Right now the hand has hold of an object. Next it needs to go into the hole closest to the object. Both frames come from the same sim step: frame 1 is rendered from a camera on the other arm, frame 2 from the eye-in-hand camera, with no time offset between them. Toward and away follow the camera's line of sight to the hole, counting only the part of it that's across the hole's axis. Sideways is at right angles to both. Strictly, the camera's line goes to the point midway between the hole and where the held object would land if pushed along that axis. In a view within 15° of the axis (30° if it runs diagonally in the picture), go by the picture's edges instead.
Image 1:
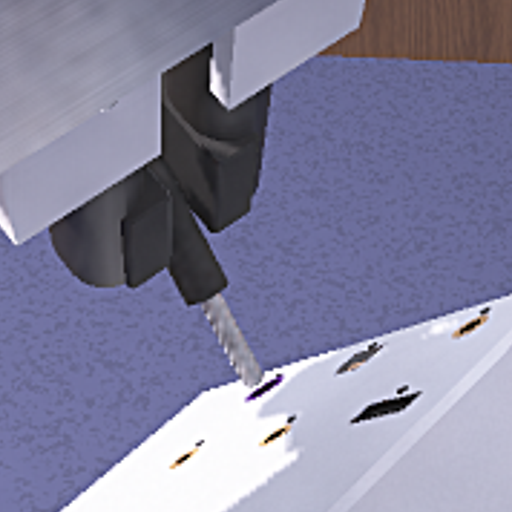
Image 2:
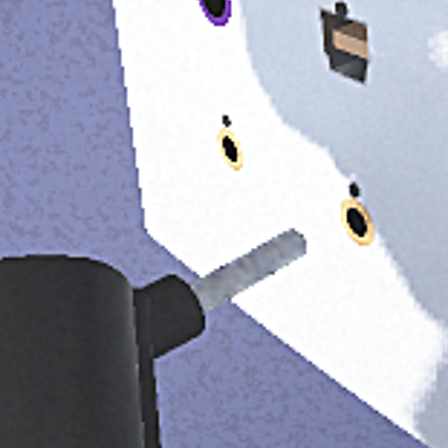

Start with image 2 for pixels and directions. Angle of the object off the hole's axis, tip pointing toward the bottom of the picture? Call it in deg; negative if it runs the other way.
-4

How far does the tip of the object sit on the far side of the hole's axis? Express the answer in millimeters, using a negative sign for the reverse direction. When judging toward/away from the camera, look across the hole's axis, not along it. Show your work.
Image 2: tip at (299, 240), hole at (356, 222)
Image 1: tip at (255, 383), hole at (274, 435)
Let g be the gap along the axis, d the offset away from image 2's camera, and s the offset downward in image 2
s ≈ -1.1 mm
In image 2 it looks 7.1 mm out along the axis: 0.86 g + 0.52 d = 7.1
In image 1 it looks 2.1 mm across the axis (right is positive): -0.96 d - 0.28 s = 2.1
Solving: g = 9.4 mm, d = -1.9 mm
=> -1.9

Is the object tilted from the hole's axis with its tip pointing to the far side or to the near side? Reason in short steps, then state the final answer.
If it were straight, the object would be seen about 62° from end-on
It's seen about 56° from end-on
Its rear end leans 62 - 56 = 6° to the near side, so its tip points to the far side
=> far side
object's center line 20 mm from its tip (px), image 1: (202, 283)
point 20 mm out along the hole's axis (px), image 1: (212, 339)
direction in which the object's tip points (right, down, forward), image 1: [0.44, 0.84, 0.33]
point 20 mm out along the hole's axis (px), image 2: (224, 284)
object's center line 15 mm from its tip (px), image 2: (203, 294)
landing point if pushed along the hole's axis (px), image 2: (359, 210)
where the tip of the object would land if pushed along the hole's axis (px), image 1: (284, 428)

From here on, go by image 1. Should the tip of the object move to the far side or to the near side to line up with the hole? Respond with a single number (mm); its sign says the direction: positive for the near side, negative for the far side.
0.6

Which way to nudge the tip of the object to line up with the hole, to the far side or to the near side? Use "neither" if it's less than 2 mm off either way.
neither
